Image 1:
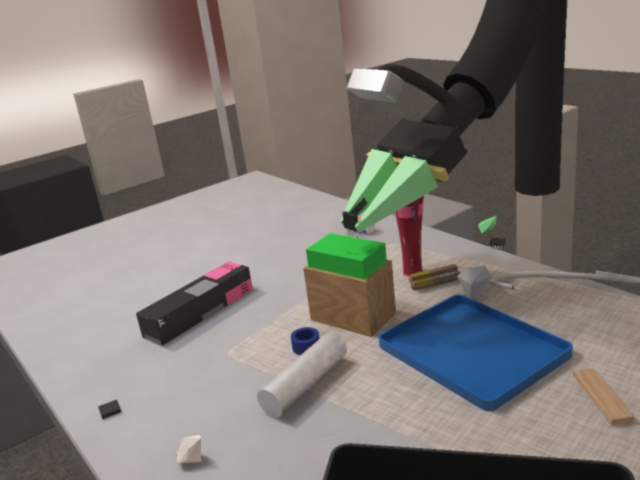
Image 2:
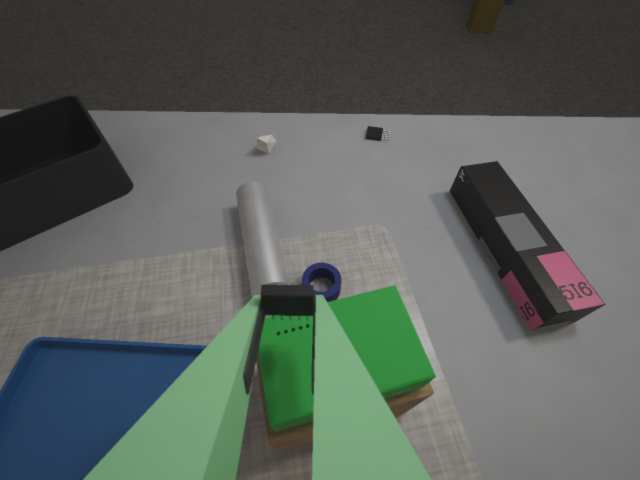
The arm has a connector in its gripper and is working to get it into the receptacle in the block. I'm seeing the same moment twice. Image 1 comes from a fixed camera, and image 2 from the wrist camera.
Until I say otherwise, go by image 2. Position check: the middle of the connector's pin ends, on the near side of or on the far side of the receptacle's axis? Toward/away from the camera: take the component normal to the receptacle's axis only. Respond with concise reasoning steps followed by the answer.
Image 2: tip at [290, 319], receptacle at [293, 329]
Image 1: tip at [352, 236], receptacle at [353, 253]
Let g be the gap along the axis, d the offset away from image 2's camera, and s the offset to the right in image 2
s ≈ -0.1 mm
In image 2 it looks 4.3 mm out along the axis: 0.35 g + 0.94 d = 4.3
In image 1 it looks 17.0 mm out along the axis: 0.9 g - 0.34 d + 0.26 s = 17.0
Solving: g = 18.1 mm, d = -2.2 mm
Final answer: Near side
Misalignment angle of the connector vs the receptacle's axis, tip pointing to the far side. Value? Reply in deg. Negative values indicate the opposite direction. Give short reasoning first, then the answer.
If it were straight, the connector would be seen about 22° from end-on
It's seen about 22° from end-on
Its top leans 22 - 22 = 0°
Final answer: 0
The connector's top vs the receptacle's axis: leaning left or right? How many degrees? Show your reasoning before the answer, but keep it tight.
Tip at [290, 319]
20 mm back along its center line: [288, 298]
If it were straight, that would be at [286, 298]
The difference has a component of 1.5 px right
At about 2.75 px/mm, that's 1.5 / 2.75 = 0.5 mm
Its top leans asin(0.5 / 20) = 1° that way, so its tip points left
Final answer: 1° right
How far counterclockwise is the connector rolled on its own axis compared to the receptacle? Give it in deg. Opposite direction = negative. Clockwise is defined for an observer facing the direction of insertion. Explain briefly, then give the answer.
Across its tip, its midline runs from [272, 318] to [309, 319]
Matched to the receptacle, that would run from [272, 323] to [308, 314]
So it's rolled about 15° clockwise
Final answer: -15
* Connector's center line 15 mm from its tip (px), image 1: [351, 223]
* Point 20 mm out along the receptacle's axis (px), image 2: [289, 312]
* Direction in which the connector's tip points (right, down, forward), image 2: [-0.03, 0.58, 0.81]
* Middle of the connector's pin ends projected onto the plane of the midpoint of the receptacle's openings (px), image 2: [293, 333]
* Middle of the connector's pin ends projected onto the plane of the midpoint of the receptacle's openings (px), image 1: [354, 252]
